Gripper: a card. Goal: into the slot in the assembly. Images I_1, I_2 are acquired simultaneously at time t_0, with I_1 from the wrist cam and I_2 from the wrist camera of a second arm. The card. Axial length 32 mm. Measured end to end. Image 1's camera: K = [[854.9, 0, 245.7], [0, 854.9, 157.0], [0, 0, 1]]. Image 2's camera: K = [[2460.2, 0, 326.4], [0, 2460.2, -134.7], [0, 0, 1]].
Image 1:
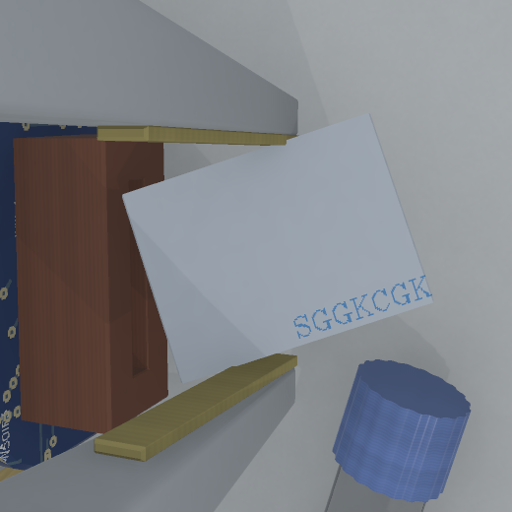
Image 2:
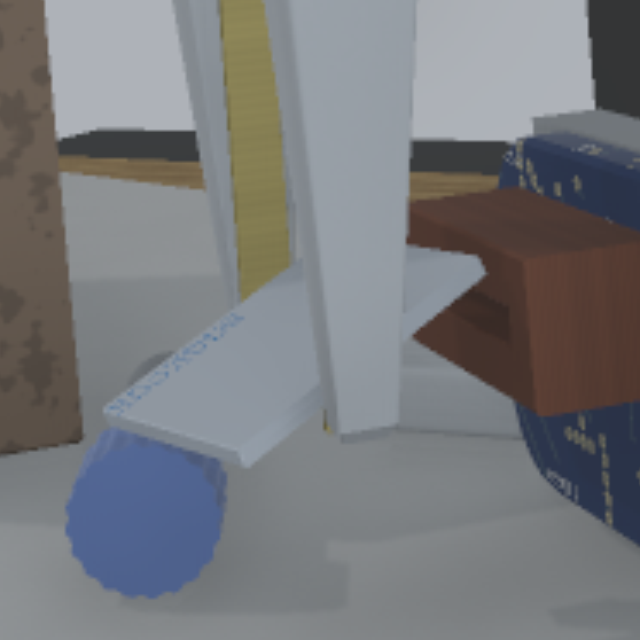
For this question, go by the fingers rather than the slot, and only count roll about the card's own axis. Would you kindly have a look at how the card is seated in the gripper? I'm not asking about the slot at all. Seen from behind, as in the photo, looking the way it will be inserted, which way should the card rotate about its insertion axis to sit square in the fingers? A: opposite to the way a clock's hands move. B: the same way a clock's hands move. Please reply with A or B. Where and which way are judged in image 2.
A

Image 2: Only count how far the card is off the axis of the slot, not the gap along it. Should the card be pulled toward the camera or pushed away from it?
pushed

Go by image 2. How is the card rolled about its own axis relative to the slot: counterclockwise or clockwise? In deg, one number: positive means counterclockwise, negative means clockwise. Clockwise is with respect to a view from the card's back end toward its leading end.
-3

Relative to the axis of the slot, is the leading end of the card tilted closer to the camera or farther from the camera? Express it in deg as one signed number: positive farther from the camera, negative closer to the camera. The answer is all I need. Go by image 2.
+14

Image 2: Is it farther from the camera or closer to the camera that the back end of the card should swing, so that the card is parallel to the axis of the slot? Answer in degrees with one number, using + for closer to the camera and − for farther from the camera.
-14

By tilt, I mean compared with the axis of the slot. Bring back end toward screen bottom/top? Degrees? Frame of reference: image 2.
Toward screen top, 26°

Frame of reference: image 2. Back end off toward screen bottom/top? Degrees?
Toward screen bottom, 26°

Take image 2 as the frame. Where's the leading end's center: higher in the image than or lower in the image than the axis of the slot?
higher

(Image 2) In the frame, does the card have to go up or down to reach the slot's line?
It has to go down in the frame.
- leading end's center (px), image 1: (152, 288)
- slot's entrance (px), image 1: (138, 277)
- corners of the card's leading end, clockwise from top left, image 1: (121, 194), (124, 195), (183, 380), (181, 384)
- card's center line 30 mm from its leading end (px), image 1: (385, 211)
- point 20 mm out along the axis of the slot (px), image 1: (280, 288)
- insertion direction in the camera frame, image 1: [-0.91, -0.01, 0.41]
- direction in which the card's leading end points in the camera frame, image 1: [-0.95, 0.31, 0.03]
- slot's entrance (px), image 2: (463, 302)
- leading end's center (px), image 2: (407, 252)
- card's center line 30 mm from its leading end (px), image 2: (186, 425)
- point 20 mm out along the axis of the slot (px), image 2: (274, 332)
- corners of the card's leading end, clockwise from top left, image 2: (333, 232), (479, 255), (487, 273), (341, 249)
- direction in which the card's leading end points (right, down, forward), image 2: [0.71, -0.46, 0.53]
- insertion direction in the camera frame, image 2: [0.95, -0.09, 0.29]
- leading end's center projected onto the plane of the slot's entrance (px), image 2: (459, 244)
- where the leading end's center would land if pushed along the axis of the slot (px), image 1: (113, 284)

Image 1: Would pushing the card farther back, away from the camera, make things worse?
No
